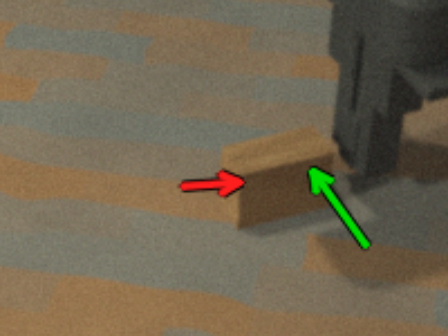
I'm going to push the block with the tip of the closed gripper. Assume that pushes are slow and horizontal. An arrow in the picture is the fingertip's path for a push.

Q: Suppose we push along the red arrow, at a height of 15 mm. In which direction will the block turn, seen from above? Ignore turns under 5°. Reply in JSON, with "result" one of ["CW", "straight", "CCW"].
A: {"result": "straight"}
